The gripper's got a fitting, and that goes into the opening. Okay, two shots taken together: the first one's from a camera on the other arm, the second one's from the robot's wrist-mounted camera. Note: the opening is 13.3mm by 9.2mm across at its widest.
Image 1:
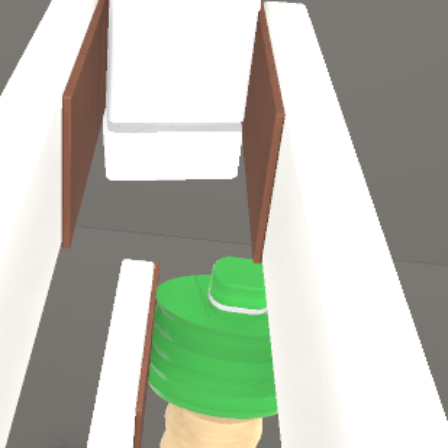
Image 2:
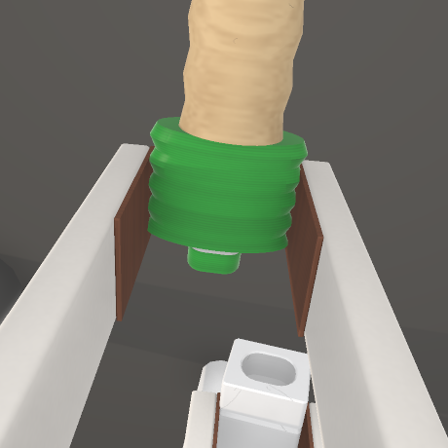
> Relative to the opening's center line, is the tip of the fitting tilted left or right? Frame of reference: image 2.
Left

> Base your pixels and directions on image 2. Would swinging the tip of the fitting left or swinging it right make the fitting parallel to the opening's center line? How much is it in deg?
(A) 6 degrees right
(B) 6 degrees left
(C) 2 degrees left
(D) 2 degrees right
D

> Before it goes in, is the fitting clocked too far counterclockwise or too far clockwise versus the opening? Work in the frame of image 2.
counterclockwise

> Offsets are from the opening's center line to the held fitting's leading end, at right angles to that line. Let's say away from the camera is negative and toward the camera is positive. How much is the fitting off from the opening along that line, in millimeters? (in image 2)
-2 mm

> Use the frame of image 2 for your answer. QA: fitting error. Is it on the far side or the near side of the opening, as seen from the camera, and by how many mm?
Far side, 2 mm
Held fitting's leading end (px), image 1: x=244, y=271
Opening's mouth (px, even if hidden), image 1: x=167, y=151
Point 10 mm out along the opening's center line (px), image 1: x=162, y=200
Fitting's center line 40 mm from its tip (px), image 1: x=214, y=417
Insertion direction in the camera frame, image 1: [0.08, -0.89, -0.45]
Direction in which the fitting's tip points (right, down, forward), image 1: [0.12, -0.89, -0.44]
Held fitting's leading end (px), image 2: x=212, y=263
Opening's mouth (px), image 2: x=268, y=367
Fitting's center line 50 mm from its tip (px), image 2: x=244, y=29
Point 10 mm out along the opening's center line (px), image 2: x=274, y=336
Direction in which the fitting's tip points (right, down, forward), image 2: [-0.13, 0.88, 0.45]
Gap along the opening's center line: 27 mm
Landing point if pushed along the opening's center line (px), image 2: x=205, y=352
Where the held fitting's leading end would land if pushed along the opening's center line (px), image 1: x=263, y=150

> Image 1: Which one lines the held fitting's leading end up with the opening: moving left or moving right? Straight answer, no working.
Left

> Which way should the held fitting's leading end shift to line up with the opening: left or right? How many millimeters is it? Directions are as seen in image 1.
Left, 16 mm
